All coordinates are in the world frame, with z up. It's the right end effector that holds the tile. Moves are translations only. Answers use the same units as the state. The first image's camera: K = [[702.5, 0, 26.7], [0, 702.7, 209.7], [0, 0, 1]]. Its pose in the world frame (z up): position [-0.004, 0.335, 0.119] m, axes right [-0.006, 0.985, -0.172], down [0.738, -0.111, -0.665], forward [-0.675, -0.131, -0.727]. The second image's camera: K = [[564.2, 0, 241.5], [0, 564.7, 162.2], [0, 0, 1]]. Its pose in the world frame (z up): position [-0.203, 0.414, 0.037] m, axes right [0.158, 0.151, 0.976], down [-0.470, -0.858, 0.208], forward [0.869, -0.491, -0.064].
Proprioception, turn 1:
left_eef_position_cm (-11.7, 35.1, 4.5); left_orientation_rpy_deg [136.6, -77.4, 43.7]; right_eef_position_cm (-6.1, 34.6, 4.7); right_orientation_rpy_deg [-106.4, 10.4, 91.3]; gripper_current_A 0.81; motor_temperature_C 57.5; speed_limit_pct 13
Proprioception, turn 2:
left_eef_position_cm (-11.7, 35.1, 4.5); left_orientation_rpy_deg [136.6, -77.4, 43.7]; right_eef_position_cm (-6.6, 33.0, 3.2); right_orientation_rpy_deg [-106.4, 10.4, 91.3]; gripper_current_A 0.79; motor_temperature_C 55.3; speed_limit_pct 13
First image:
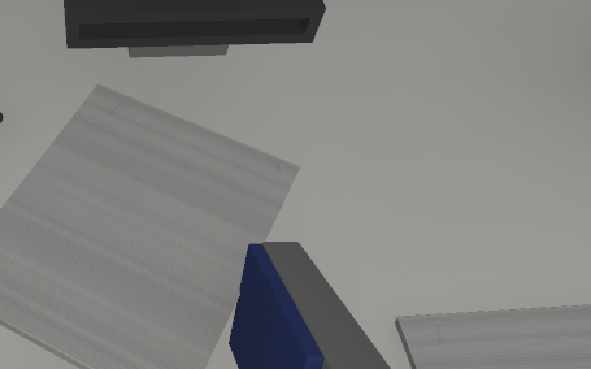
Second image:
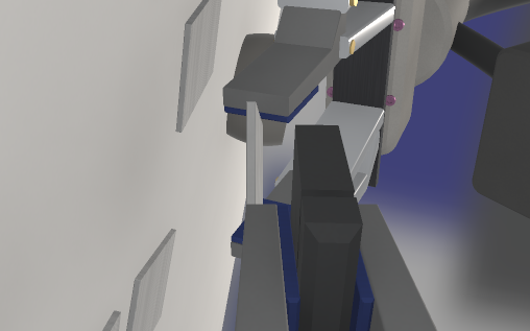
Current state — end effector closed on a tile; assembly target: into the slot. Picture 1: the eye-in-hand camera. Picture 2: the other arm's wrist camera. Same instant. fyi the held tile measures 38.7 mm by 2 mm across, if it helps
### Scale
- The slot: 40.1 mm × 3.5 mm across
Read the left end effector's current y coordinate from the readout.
35.1
